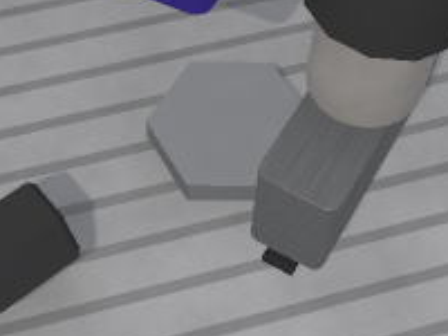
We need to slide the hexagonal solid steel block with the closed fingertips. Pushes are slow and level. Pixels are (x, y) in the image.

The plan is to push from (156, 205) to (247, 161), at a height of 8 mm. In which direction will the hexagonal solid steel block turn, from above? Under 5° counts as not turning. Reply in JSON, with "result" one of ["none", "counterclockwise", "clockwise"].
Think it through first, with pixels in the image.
In the image, it goes mostly right.
The center of mass is at (230, 129).
The push's line passes below the center of mass.
Pushing right, below the center of mass, turns it counterclockwise.
Answer: {"result": "counterclockwise"}
